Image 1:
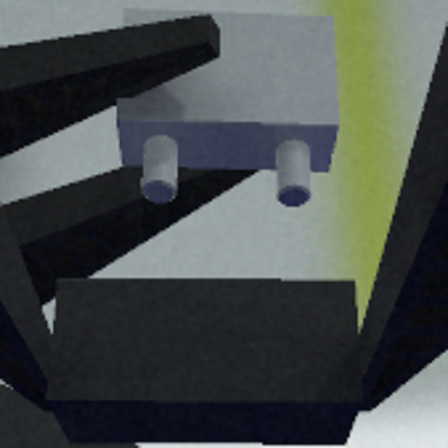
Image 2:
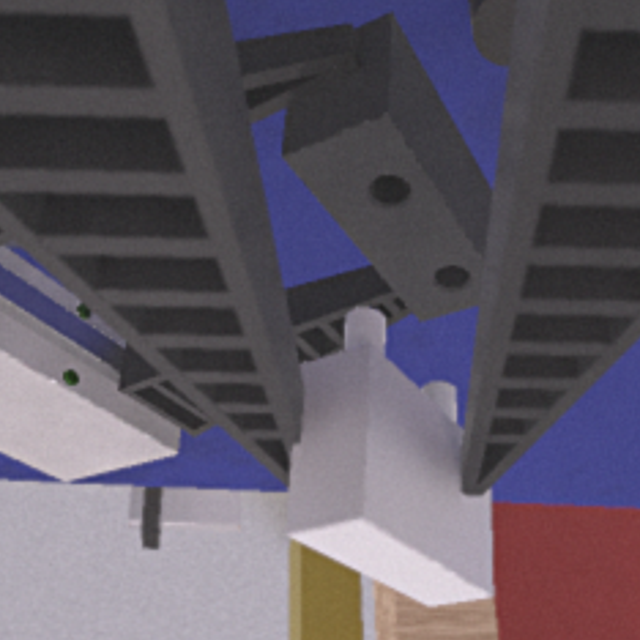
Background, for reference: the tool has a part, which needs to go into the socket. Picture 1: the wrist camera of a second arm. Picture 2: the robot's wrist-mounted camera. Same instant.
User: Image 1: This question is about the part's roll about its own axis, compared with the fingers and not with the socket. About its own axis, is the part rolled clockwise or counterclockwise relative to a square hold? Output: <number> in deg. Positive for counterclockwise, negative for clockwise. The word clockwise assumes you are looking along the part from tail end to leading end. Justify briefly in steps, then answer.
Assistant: Across its leading end, its midline runs from (142, 193) to (310, 198)
Square in the fingers, that would run from (155, 219) to (304, 170)
So it's rolled about 30° counterclockwise
Final answer: +30
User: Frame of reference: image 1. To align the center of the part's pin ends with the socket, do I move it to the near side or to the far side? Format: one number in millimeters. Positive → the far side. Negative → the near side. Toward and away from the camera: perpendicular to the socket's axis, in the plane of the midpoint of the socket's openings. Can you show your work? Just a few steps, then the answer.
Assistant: Image 1: leading end at (226, 196), socket at (219, 314)
Image 2: leading end at (404, 355), socket at (423, 238)
Let g be the gap along the axis, d the offset away from image 1's camera, and s the offset to the right in image 1
s ≈ 1.4 mm
In image 1 it looks 26.3 mm out along the axis: 0.87 g - 0.5 d = 26.3
In image 2 it looks -3.4 mm across the axis (right is positive): 0.88 d + 0.47 s = -3.4
Solving: g = 27.6 mm, d = -4.6 mm
Final answer: +4.6
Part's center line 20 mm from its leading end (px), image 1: (227, 125)
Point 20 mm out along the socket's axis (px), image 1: (220, 236)
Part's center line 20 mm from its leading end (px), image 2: (403, 441)
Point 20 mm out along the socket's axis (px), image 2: (422, 315)
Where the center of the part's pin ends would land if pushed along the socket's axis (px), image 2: (407, 249)
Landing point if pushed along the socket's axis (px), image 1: (226, 303)
